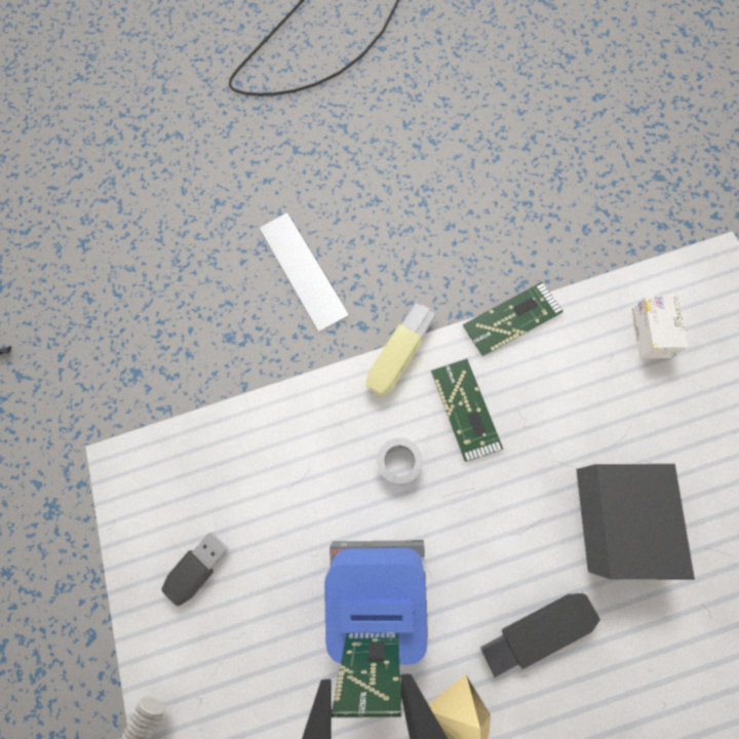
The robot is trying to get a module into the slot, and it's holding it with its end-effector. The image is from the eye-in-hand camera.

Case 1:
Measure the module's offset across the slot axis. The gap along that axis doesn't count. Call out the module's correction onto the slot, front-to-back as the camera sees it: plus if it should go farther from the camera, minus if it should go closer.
-3 mm
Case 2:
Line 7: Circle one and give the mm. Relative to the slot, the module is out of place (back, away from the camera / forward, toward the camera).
Back, away from the camera, 3 mm
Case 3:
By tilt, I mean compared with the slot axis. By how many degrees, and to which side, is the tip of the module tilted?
1.8° to the left
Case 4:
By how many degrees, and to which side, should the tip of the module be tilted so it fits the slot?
1.8° to the right
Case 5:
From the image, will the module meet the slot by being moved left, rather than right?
No
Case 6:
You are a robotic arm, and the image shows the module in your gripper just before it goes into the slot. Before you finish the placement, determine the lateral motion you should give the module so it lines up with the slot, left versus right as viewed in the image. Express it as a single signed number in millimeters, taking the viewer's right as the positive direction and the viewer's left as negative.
+1 mm
